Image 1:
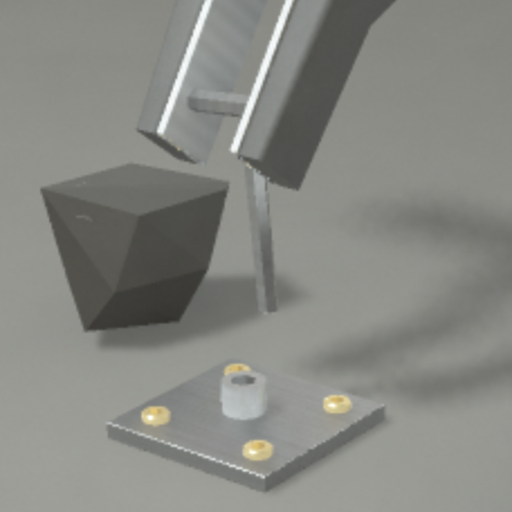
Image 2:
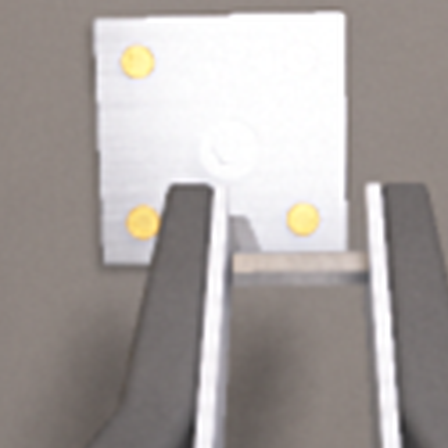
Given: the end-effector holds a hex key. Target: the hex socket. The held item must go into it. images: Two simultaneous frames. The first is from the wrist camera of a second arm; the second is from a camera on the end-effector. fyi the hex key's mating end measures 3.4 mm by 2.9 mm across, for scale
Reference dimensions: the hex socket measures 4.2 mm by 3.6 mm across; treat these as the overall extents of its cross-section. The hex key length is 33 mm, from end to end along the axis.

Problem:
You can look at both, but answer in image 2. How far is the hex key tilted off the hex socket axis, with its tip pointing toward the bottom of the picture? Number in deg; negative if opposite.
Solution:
0

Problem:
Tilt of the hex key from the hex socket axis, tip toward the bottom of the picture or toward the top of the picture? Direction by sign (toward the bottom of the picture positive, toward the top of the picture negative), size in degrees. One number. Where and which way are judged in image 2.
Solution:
0
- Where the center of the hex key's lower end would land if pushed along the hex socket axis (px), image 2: (241, 217)

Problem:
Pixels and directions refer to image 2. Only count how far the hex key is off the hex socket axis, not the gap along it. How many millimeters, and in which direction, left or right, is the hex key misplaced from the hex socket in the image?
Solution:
2 mm, right

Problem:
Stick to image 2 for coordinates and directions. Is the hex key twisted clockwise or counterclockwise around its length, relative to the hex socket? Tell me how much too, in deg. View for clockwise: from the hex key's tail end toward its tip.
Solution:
Hard to tell from this view: probably between 7° clockwise and 24° counterclockwise. I'd look again from closer, or from another side.
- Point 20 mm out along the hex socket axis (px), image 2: (218, 161)
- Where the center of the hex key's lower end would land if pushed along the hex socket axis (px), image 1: (270, 360)

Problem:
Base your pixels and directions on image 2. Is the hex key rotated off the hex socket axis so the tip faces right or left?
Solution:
Left

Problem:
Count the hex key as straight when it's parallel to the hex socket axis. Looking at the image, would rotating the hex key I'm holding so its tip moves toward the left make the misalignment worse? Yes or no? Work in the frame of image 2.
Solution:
Yes
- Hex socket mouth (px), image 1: (243, 380)
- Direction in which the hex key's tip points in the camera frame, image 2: [-0.09, -0.09, 0.99]
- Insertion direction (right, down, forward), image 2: [0.00, -0.10, 0.99]
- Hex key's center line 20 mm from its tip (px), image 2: (245, 250)
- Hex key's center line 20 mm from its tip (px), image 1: (256, 183)
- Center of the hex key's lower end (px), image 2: (238, 226)
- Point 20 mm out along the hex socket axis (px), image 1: (239, 256)
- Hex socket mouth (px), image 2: (228, 149)

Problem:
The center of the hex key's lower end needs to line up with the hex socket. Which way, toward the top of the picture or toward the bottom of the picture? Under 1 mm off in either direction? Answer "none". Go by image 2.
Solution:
Up

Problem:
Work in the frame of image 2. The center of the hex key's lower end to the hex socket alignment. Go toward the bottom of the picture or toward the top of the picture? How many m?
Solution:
0.009 m up
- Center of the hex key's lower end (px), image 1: (268, 311)
